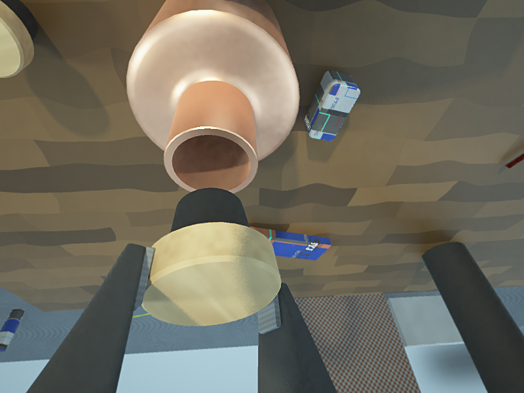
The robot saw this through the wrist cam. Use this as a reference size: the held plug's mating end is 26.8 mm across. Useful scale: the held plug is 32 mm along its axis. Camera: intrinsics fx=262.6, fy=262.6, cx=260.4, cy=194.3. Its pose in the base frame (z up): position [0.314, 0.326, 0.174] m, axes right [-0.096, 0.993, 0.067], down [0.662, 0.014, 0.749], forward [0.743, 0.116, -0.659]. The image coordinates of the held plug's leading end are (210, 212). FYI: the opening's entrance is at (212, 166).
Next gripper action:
Swing the held plug's back end 4.9° left and 5.8° farther from the camera, pivoting on its leading end. Move the held plug 0.7 mm left and 10.0 mm closer to the camera. Then guide it straight in.

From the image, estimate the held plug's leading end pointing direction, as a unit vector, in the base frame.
[0.09, -0.09, -0.99]

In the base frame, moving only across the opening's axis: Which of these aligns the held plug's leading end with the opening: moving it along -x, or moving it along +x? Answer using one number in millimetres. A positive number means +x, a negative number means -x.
-10.0

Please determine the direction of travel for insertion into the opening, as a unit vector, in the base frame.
[0.00, 0.00, -1.00]

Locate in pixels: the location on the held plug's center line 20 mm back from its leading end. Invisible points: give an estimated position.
(212, 260)

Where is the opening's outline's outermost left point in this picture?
(172, 163)

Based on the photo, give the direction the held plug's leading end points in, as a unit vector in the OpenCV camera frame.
[-0.17, -0.68, 0.71]

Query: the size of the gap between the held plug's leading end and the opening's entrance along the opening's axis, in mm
13.0

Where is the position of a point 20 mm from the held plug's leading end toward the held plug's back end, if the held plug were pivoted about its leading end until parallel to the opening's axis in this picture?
(206, 264)

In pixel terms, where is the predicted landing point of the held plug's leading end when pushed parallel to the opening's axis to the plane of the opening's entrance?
(212, 185)

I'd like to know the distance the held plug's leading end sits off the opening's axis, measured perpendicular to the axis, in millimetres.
10.0

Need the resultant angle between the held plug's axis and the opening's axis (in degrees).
7.6
